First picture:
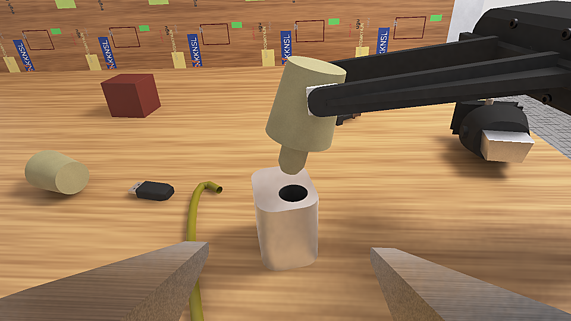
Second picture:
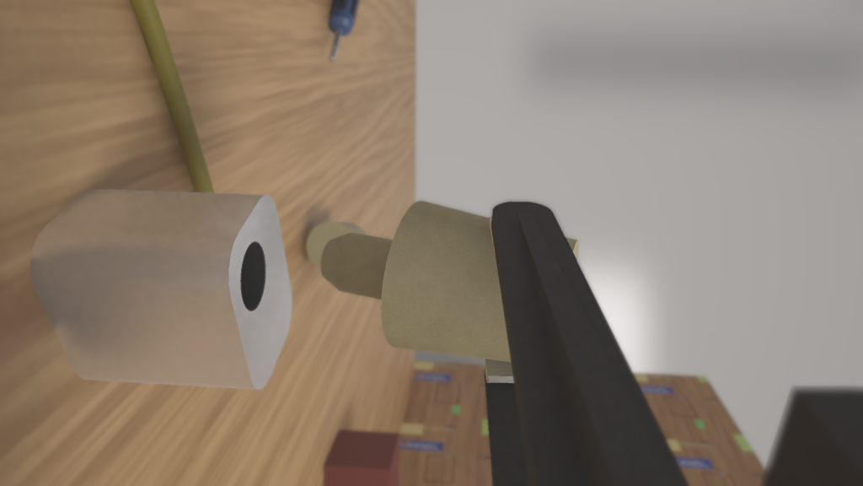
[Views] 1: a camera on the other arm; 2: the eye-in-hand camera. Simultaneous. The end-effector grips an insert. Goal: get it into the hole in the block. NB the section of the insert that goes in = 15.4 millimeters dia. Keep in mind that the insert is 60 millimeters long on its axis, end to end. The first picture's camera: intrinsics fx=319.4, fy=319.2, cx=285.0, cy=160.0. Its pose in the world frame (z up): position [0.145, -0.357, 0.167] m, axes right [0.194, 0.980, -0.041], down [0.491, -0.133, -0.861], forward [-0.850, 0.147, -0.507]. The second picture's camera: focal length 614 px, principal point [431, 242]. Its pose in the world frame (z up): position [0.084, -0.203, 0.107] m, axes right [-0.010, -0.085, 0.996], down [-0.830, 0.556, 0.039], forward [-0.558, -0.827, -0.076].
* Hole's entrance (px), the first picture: [293, 192]
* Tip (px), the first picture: [289, 169]
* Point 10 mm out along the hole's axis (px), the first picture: [292, 179]
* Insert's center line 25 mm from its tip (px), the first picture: [299, 130]
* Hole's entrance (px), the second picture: [253, 276]
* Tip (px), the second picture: [330, 258]
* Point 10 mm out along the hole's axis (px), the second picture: [291, 277]
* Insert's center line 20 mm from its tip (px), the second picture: [402, 272]
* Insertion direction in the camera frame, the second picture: [-1.00, -0.04, 0.08]
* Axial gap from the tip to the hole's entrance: 20 mm
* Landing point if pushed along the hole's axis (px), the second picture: [254, 255]
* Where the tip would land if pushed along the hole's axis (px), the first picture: [290, 198]
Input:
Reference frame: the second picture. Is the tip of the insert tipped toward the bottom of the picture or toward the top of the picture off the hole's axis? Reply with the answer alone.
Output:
Up
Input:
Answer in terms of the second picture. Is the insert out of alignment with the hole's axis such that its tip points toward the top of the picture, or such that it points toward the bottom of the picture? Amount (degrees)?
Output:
8° up
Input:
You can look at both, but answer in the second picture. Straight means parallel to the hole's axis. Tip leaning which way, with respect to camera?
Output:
Away from the camera.
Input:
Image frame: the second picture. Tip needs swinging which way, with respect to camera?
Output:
Toward the camera.
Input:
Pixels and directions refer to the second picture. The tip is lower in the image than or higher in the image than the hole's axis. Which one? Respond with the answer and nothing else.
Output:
Higher
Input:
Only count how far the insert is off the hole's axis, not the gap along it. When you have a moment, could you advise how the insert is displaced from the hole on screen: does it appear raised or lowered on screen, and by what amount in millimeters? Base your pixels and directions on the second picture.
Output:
Raised, 5 mm
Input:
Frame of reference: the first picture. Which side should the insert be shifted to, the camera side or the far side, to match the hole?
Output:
The far side, 5 mm.
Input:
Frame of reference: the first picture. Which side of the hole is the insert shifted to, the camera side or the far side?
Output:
The camera side, 5 mm.
